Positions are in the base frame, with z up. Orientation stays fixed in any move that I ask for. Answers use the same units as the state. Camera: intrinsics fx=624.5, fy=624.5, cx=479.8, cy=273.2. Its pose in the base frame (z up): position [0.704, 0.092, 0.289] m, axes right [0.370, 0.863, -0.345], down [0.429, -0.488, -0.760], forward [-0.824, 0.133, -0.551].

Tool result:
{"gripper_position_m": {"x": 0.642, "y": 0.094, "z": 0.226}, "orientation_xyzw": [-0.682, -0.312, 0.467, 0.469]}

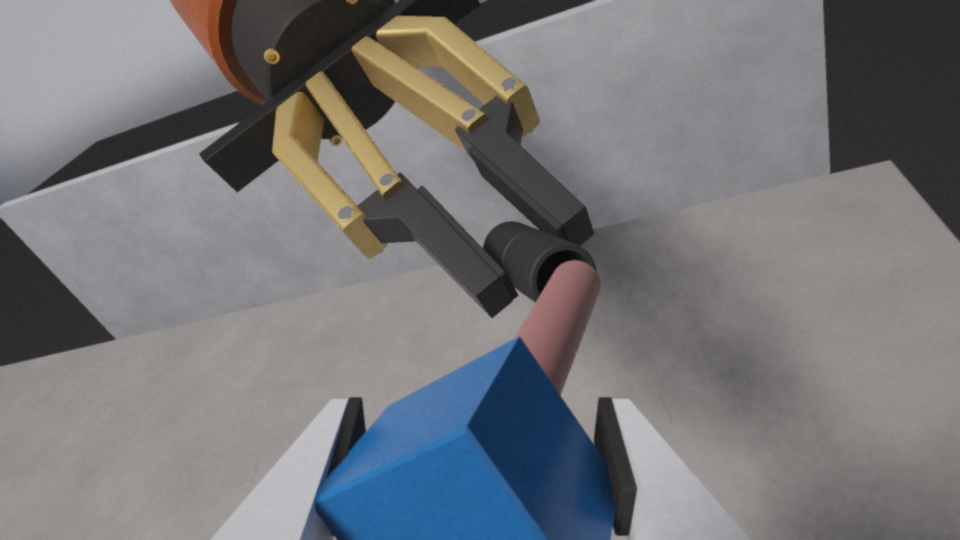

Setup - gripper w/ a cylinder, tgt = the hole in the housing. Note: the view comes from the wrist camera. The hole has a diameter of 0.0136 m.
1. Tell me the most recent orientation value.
[-0.682, -0.312, 0.467, 0.469]
